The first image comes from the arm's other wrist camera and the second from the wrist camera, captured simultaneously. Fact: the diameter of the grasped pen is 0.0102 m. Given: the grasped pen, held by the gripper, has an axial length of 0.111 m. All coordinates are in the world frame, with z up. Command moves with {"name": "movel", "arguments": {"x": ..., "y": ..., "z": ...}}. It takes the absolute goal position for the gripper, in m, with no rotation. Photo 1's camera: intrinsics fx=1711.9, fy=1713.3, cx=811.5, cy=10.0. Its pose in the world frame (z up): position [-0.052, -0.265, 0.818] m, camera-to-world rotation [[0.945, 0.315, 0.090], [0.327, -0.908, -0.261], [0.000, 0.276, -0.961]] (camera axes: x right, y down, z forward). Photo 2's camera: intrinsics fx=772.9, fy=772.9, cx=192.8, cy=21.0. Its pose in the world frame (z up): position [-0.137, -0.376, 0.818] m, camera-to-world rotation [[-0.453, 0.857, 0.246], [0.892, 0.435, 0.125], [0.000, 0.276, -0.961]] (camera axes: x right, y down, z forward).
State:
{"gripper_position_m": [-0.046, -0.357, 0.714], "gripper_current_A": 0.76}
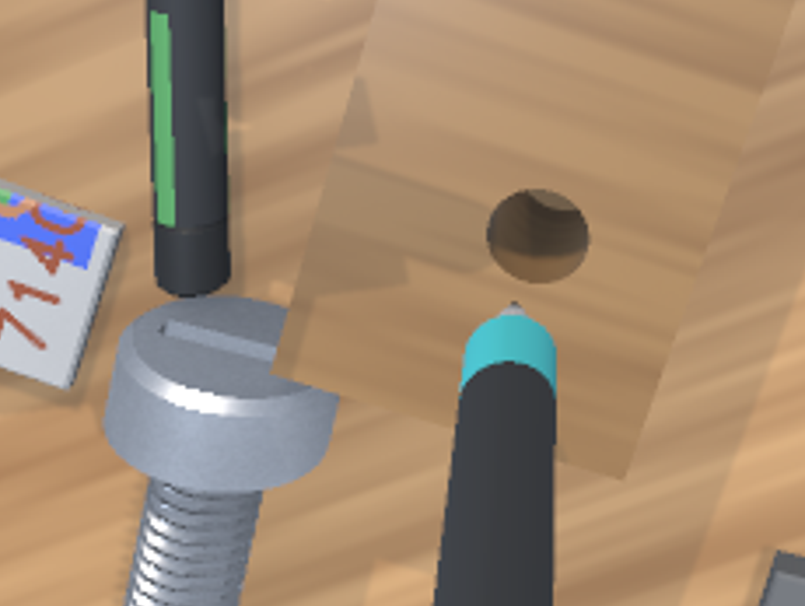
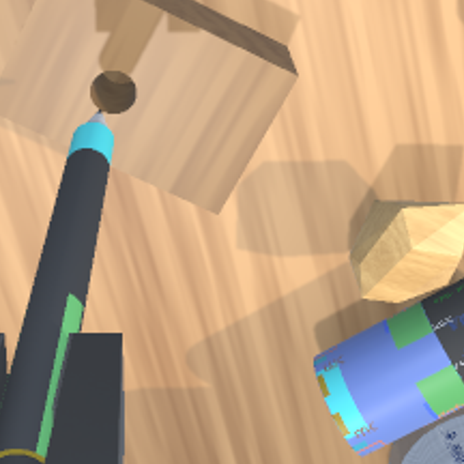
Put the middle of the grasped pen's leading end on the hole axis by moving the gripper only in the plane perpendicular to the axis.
{"name": "movel", "arguments": {"x": -0.046, "y": -0.355, "z": 0.714}}
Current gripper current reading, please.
0.76 A
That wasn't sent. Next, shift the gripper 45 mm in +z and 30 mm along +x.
{"name": "movel", "arguments": {"x": -0.016, "y": -0.357, "z": 0.759}}
